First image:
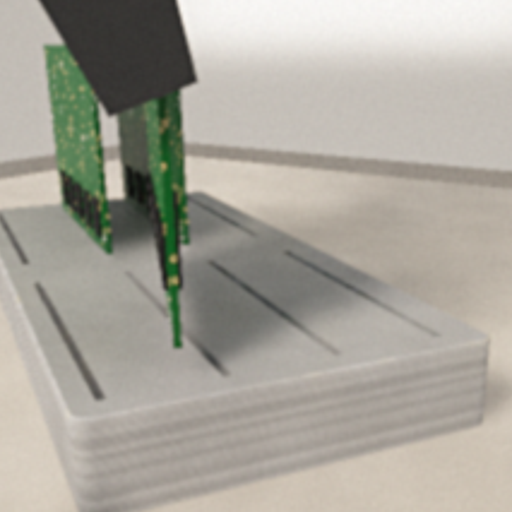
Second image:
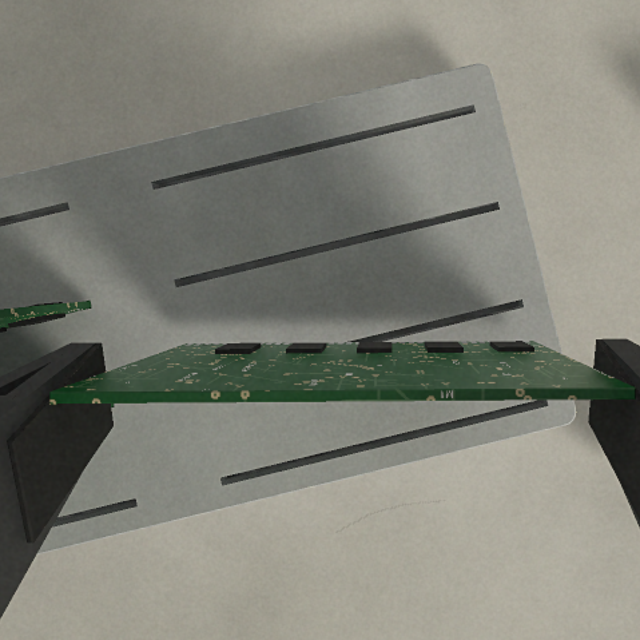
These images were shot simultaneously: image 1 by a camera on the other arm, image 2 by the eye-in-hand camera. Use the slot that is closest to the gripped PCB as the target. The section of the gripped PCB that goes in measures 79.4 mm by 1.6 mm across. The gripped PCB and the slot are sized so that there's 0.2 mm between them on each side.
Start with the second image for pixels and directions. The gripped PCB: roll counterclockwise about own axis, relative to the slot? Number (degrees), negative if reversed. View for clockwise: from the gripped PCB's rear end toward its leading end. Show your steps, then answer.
Across its leading end, its midline runs from (194, 346) to (525, 344)
Matched to the slot, that would run from (198, 384) to (520, 306)
So it's rolled about 13° clockwise
=> -13
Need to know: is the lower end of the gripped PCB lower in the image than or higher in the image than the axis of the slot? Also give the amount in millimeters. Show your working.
Leading end at (359, 345), slot at (360, 342)
Gap along the axis ≈ 6.7 mm
Pushed straight in, it lands at (360, 342)
Its miss has a component of 0.0 px up in the image
Scale that way ≈ 4.21 px/mm
Offset = 0.0 / 4.21 = 0.0 mm
=> 0.0 mm
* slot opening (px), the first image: (168, 314)
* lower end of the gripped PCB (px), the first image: (166, 286)
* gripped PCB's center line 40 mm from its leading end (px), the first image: (153, 106)
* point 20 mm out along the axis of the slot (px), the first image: (162, 230)
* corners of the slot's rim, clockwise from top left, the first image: (124, 273), (131, 272), (230, 372), (220, 374)
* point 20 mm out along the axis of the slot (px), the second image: (357, 352)
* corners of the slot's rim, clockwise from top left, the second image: (202, 376), (516, 300), (518, 308), (204, 384)
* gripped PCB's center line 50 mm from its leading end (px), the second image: (348, 379)
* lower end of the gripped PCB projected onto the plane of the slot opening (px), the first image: (168, 314)
